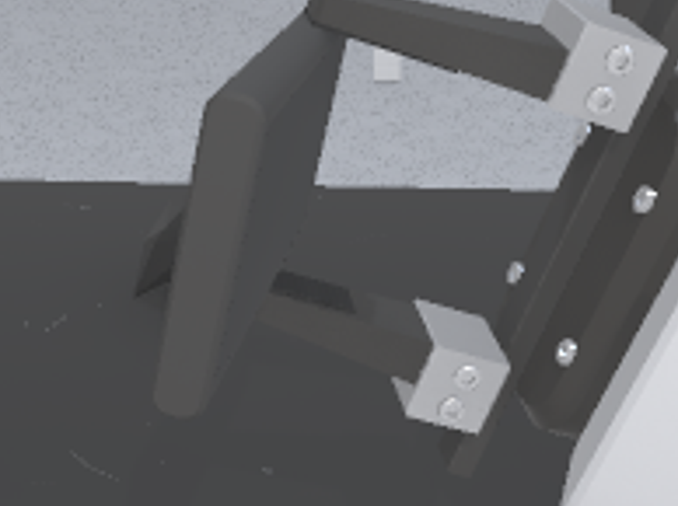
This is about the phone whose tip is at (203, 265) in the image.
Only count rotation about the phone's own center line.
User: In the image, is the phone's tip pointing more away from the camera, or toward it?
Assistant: toward
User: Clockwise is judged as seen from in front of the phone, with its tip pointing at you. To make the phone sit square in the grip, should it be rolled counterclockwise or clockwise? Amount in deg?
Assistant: clockwise, 9°
